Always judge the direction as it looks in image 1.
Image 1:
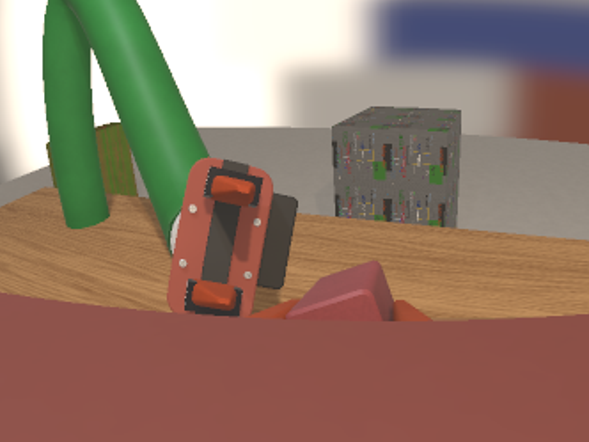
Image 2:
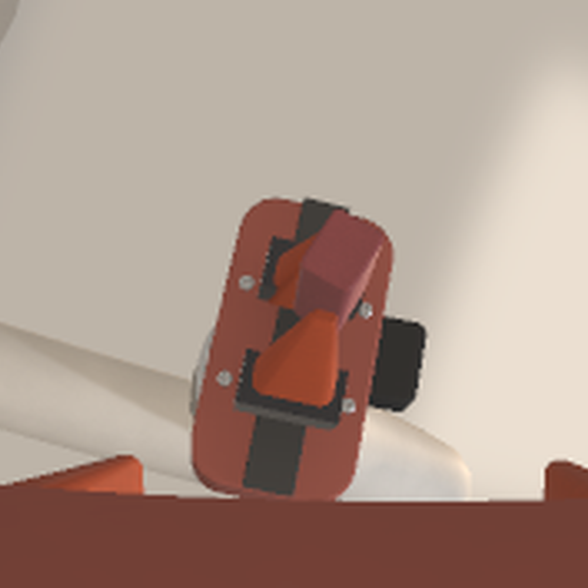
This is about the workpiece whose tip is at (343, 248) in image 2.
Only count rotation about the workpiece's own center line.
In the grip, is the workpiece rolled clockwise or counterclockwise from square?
Counterclockwise
